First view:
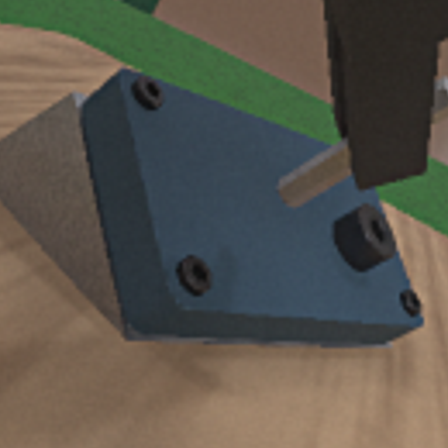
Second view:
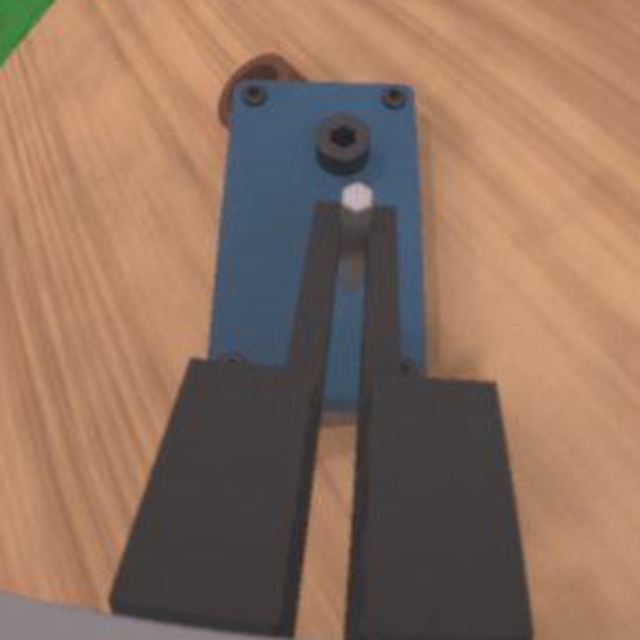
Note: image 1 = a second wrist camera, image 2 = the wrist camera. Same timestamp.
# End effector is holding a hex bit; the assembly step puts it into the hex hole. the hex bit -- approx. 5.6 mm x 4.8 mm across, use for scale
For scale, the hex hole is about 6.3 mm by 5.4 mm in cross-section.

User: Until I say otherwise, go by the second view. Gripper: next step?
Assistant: Twist the hex bit 4° counterclockwise, as seen from its tail end. Shift the hex bit 3.4 mm left and 38.7 mm away from the camera. Then guide it straight in.
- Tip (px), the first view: (286, 194)
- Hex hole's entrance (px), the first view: (379, 229)
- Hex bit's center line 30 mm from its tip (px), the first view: (432, 104)
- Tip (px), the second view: (349, 282)
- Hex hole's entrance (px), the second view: (343, 135)
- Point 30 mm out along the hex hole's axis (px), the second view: (347, 49)
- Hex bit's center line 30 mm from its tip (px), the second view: (356, 209)
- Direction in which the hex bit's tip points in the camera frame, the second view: [0.01, 0.48, 0.88]
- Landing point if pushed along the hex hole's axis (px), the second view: (348, 291)
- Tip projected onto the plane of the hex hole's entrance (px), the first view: (266, 207)

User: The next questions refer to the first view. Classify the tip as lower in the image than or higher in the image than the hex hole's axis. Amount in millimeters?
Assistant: Higher, 14.5 mm

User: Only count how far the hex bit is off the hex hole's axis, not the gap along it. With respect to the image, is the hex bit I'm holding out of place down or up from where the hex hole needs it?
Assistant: up
